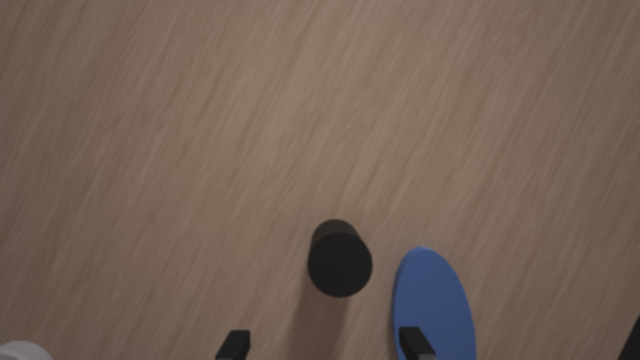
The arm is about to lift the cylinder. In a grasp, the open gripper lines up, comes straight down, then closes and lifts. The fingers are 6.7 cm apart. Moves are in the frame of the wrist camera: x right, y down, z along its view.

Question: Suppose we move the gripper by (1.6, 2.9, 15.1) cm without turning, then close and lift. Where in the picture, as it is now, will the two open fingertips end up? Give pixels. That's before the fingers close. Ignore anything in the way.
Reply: (305, 280) and (371, 278)

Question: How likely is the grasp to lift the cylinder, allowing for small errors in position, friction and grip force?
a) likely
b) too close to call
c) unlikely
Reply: c

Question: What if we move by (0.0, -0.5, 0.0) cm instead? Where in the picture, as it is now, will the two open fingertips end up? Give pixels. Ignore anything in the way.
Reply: (250, 326) and (398, 323)

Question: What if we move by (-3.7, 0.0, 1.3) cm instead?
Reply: (183, 323) and (316, 321)
